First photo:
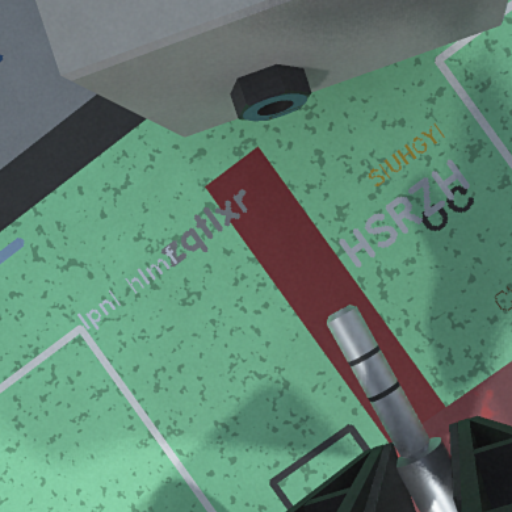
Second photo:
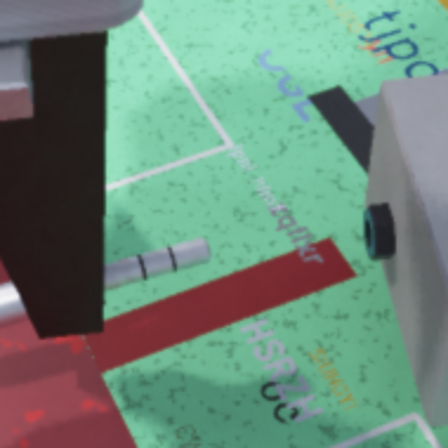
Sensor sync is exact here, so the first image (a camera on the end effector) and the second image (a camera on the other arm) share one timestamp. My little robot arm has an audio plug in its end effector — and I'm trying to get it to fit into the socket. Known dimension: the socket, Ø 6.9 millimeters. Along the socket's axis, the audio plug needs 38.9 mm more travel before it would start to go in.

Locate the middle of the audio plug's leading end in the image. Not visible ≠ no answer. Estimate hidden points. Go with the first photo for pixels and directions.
(339, 310)
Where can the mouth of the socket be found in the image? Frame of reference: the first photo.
(275, 107)
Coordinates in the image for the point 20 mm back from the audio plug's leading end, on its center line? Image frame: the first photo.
(391, 405)
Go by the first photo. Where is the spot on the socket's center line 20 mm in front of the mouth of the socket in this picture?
(309, 211)
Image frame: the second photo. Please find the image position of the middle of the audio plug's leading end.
(209, 249)
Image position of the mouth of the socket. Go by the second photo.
(368, 233)
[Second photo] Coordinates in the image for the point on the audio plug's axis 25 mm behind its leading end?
(109, 276)
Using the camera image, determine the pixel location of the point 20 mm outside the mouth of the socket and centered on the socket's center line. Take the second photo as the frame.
(286, 242)
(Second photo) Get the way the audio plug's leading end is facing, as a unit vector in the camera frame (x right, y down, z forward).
[0.96, -0.27, 0.12]
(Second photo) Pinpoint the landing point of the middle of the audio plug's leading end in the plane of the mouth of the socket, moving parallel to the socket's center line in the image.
(367, 232)
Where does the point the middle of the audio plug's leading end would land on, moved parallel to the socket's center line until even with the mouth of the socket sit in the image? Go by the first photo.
(272, 109)
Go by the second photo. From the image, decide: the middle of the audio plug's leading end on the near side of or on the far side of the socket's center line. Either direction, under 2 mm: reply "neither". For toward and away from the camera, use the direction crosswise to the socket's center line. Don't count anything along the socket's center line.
neither
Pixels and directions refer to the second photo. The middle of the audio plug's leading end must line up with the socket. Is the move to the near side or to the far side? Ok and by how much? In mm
0.6 mm to the near side
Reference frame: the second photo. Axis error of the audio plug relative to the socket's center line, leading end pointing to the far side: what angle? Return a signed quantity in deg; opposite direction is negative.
5
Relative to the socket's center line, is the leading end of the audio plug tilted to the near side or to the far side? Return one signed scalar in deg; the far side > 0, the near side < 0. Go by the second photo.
5
